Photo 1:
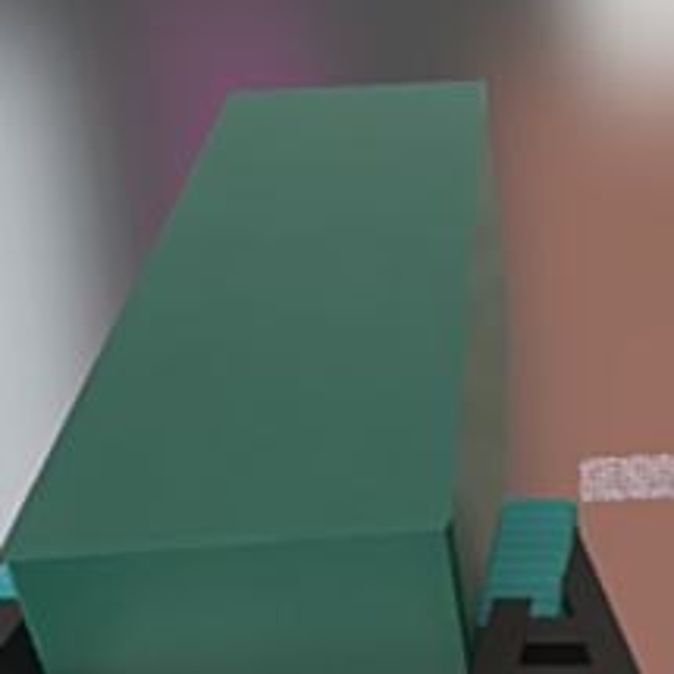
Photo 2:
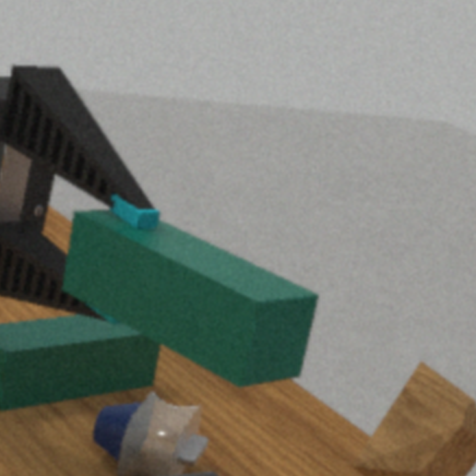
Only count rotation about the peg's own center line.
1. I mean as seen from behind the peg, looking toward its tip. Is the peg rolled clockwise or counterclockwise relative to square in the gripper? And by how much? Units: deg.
0°

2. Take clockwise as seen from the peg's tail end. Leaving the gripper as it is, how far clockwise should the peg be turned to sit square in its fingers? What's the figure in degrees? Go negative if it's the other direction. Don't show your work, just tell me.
0

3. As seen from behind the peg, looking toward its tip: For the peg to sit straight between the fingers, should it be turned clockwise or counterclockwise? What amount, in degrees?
0°
